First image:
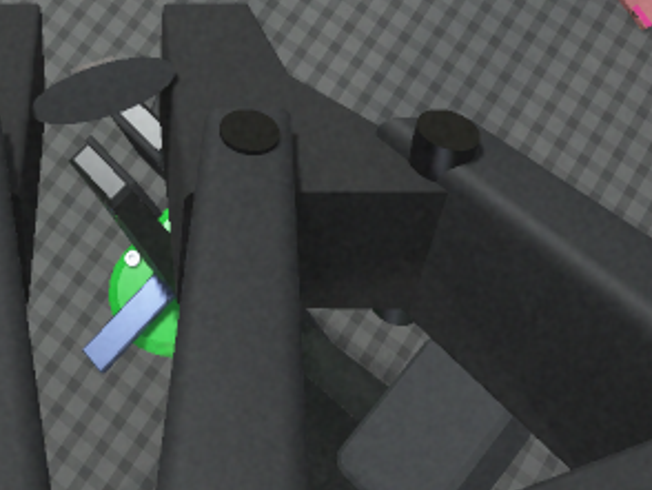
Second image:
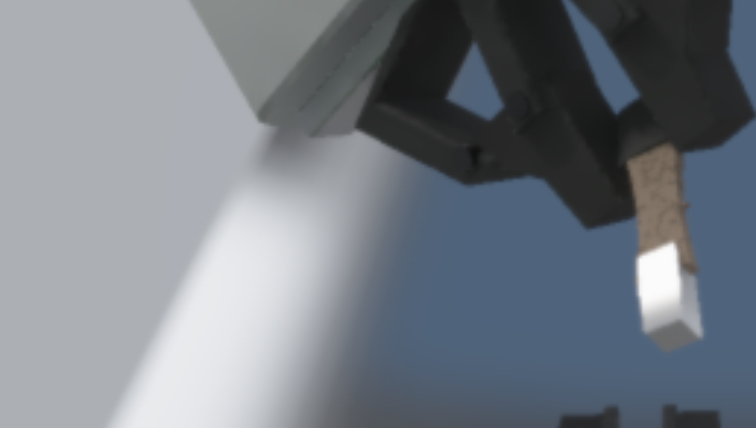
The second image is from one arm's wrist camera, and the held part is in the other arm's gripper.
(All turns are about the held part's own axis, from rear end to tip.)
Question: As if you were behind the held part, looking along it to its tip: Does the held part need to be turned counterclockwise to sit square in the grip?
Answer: No
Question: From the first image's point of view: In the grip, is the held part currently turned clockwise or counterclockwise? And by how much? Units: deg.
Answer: 17 deg counterclockwise
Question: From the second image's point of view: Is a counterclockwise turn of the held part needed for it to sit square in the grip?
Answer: Yes
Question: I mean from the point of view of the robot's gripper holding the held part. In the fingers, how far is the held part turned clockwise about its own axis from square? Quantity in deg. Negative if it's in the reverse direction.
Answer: -17
